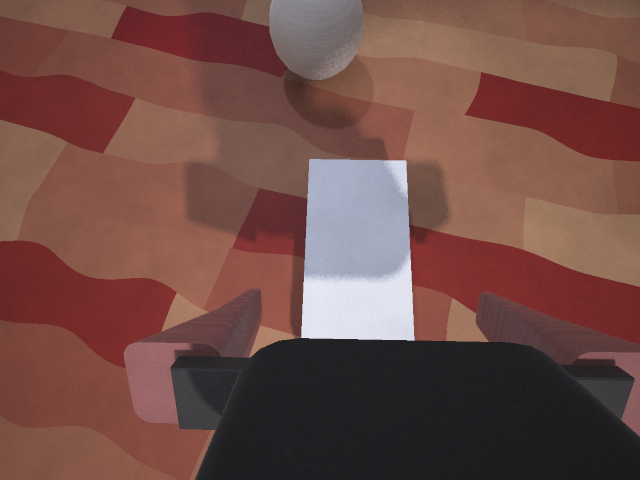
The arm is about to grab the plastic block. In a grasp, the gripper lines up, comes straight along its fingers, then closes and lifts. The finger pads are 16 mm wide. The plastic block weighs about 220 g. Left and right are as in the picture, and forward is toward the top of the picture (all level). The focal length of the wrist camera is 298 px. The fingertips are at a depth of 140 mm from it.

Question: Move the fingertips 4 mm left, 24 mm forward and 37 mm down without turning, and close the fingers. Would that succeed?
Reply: Yes

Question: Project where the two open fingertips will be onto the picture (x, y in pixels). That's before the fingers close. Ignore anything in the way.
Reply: [269, 267] and [435, 269]

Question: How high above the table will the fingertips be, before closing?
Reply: 17 mm
